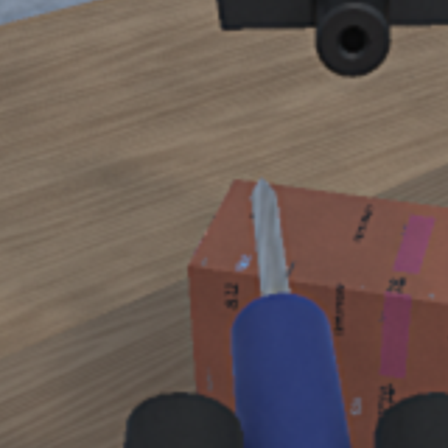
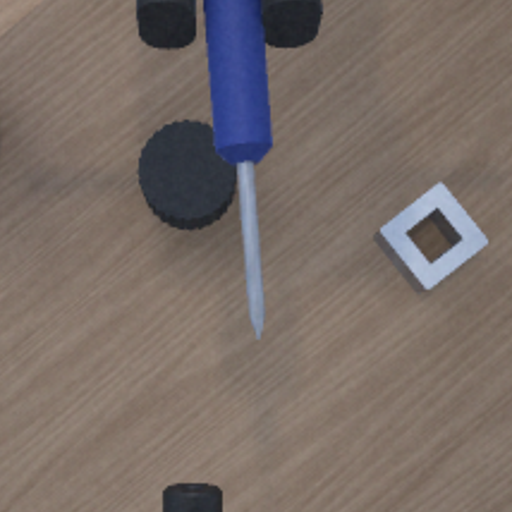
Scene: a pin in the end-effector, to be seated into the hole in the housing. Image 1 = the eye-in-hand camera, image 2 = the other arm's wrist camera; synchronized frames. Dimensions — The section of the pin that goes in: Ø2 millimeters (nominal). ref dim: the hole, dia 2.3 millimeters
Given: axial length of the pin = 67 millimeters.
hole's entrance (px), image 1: (353, 42)
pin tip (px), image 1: (261, 179)
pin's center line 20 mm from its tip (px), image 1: (278, 314)
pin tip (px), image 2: (259, 339)
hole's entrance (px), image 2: (192, 487)
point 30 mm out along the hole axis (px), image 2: (192, 226)
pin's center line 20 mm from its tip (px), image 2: (245, 170)
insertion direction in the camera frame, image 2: [0.00, 1.00, 0.06]
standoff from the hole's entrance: 17.0 mm
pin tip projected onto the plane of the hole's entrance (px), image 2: (258, 481)
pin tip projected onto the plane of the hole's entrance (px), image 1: (266, 91)
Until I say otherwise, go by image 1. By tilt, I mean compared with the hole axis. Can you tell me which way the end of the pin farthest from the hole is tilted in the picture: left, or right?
Right
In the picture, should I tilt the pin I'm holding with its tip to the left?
No
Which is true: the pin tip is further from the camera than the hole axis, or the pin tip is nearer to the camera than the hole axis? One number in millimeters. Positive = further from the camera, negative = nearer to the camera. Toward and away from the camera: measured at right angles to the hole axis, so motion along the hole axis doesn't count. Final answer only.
+4.5
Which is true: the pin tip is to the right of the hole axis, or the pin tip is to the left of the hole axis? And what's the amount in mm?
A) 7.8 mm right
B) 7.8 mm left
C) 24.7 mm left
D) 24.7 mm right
B
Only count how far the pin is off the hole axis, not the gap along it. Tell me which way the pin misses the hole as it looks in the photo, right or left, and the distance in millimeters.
Left, 7.8 millimeters
